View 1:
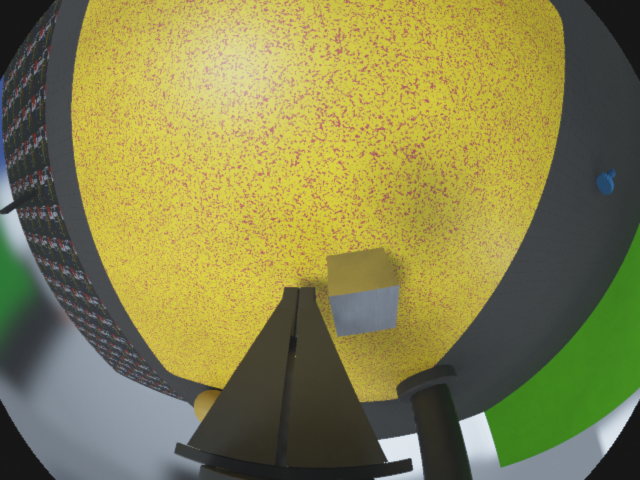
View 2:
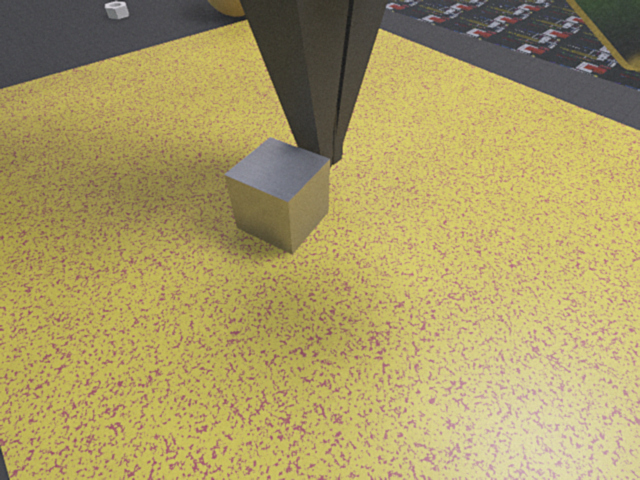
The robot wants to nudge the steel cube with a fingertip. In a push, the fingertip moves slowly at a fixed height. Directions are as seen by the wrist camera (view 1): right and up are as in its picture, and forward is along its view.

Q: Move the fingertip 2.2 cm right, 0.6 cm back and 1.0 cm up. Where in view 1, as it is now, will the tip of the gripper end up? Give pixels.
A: (337, 284)

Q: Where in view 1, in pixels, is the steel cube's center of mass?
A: (361, 291)

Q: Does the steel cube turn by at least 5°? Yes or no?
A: Yes

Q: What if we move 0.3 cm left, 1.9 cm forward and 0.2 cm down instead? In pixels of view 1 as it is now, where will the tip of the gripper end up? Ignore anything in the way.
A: (298, 292)
